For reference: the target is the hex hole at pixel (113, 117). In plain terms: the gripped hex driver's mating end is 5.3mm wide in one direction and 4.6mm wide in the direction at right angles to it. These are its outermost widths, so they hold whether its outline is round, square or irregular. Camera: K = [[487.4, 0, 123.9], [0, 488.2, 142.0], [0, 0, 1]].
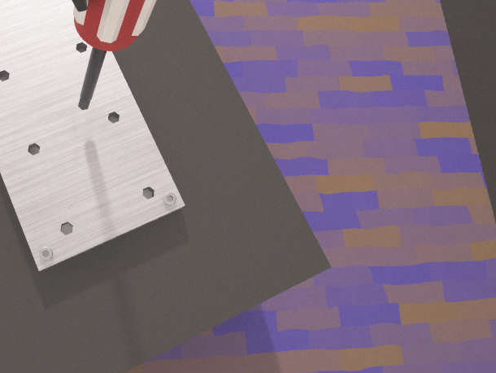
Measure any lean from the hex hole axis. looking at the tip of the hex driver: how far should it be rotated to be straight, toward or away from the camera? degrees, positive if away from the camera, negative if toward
+3.3°

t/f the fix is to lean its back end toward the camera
true

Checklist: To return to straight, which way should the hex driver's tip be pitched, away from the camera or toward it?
The tip should be pitched 3.3° away from the camera.

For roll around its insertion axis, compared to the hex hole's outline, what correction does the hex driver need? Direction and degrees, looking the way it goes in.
Counterclockwise 9.3°

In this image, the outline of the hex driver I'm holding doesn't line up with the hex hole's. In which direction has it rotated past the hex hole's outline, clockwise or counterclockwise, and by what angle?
Clockwise, 9.3°.

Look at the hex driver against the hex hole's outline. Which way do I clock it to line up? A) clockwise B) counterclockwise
B

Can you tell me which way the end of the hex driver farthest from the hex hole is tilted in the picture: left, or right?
Right

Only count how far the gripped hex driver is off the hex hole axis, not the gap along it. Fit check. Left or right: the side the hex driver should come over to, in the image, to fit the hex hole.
Right

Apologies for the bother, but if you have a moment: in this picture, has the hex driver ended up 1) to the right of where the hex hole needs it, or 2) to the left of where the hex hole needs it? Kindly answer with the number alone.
2

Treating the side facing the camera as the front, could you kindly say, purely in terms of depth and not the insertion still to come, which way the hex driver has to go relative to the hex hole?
Toward the front

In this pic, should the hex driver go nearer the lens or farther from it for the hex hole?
Nearer

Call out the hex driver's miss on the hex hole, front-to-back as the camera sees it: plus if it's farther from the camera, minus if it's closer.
+1.1 mm
